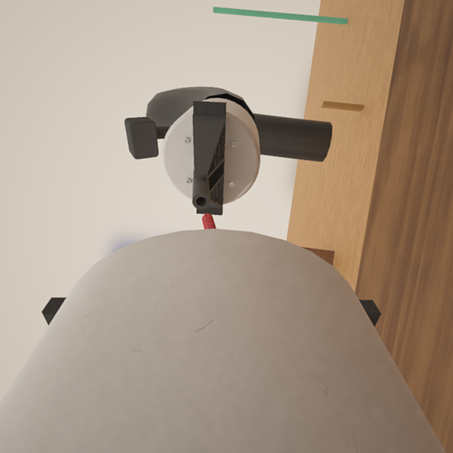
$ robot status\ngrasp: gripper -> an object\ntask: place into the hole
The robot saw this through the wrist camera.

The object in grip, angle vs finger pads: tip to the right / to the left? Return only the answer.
Left
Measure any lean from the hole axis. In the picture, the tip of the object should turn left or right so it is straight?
right
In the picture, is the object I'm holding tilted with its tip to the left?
Yes
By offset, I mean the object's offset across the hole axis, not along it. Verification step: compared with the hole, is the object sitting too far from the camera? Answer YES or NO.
NO
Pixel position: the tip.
(207, 218)
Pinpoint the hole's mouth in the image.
(201, 201)
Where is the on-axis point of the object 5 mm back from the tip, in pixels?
(208, 223)
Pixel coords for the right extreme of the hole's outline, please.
(206, 201)
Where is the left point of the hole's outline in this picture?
(196, 201)
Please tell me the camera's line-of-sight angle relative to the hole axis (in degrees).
28°
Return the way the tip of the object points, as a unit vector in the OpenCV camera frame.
[-0.20, -0.55, 0.81]
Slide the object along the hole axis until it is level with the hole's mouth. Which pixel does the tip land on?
(206, 196)
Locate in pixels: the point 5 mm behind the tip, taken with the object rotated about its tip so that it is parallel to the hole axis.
(207, 223)
